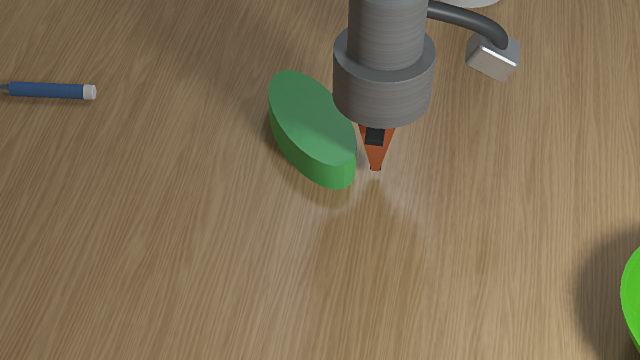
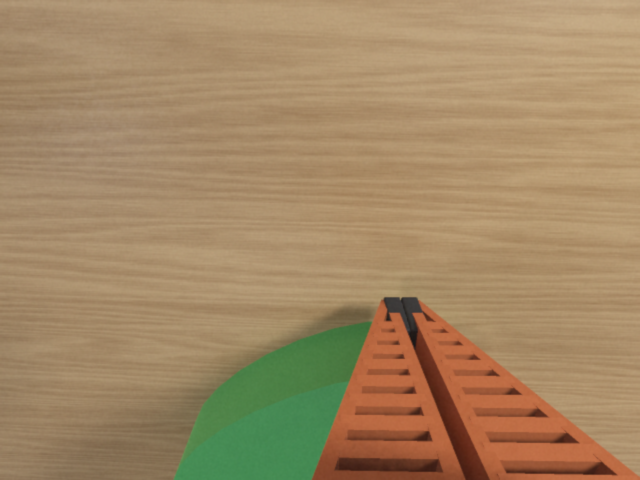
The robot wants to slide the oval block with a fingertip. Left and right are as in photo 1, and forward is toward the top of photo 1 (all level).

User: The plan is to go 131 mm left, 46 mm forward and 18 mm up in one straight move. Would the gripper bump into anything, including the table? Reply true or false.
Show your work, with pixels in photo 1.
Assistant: Path of the gripper's tip: (376, 165) to (228, 113)
Height above the table: 14 mm to 32 mm
After 13 mm, a finger hits the oval block at (355, 152).
Answer: true
